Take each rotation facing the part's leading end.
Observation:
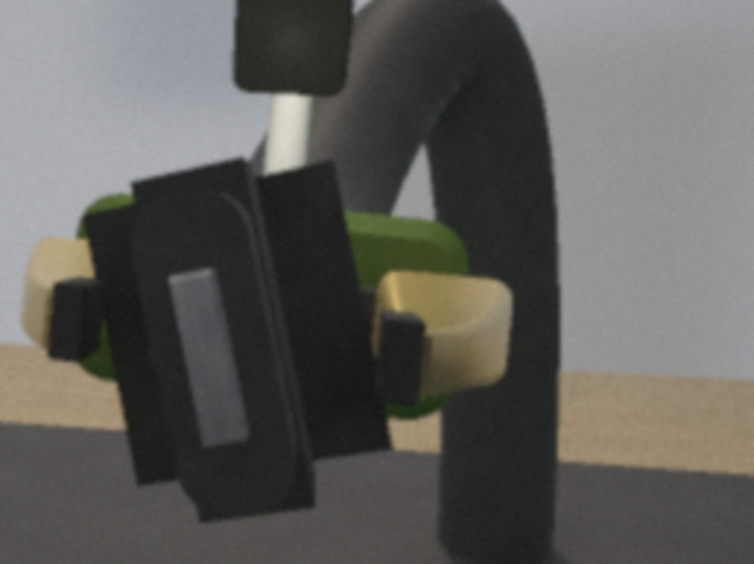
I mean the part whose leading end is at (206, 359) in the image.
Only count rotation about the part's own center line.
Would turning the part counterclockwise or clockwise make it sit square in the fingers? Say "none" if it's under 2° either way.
clockwise

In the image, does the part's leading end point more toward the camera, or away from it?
toward
